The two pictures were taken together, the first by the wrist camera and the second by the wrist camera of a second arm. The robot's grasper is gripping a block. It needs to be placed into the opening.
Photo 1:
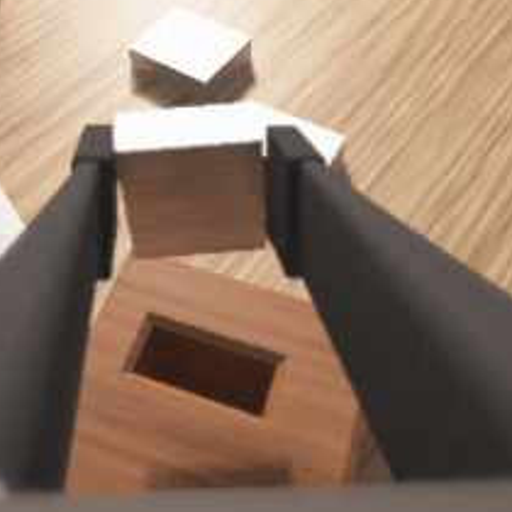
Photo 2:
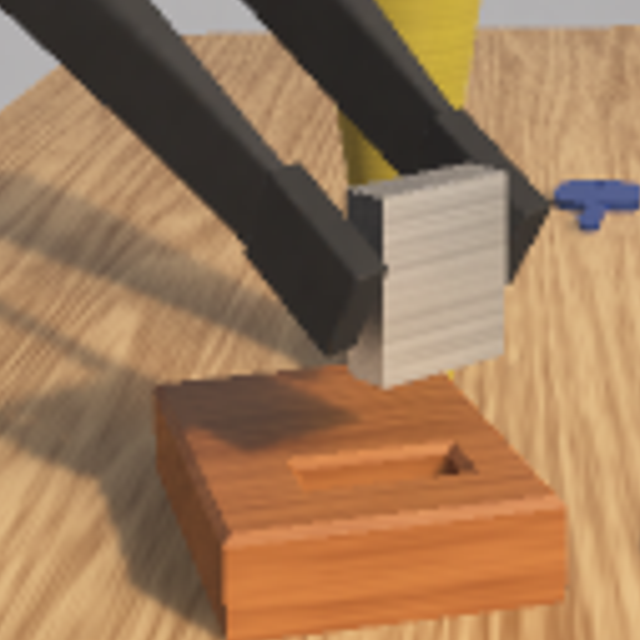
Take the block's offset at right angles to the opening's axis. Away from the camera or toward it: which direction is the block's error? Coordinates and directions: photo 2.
Toward the camera.
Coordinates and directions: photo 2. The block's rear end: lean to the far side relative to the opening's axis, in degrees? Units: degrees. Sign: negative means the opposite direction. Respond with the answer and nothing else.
1
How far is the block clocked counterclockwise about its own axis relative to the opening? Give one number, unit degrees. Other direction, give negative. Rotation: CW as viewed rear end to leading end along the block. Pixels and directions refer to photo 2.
23
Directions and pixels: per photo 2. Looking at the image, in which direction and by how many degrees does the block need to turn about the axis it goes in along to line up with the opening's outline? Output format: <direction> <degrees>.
clockwise 23
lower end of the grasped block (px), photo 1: (199, 235)
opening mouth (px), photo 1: (203, 364)
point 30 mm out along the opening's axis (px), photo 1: (194, 277)
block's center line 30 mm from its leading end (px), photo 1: (187, 131)
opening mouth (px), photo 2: (380, 465)
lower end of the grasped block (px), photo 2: (427, 365)
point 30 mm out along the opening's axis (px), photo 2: (379, 304)
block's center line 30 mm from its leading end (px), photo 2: (427, 188)
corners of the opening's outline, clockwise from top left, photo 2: (296, 462), (447, 445), (466, 468), (311, 486)
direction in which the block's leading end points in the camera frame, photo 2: [0.04, 0.94, 0.34]
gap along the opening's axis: 23.1 mm
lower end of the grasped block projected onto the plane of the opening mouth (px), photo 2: (427, 492)
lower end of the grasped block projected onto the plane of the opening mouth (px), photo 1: (205, 302)
